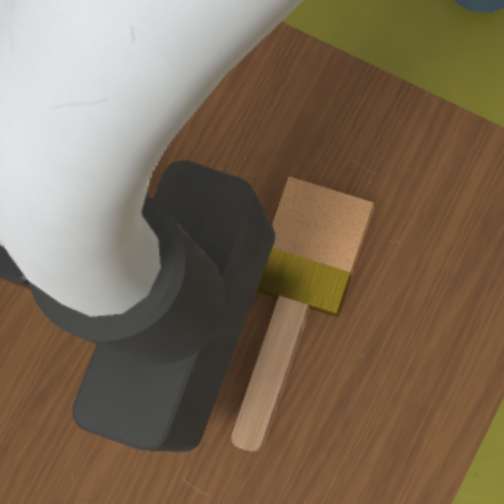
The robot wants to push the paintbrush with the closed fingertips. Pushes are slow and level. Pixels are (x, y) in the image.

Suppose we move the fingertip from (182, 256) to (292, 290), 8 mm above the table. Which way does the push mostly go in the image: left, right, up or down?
right

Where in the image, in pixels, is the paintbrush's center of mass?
(298, 291)

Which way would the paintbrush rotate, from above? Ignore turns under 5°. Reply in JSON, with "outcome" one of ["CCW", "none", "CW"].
{"outcome": "none"}
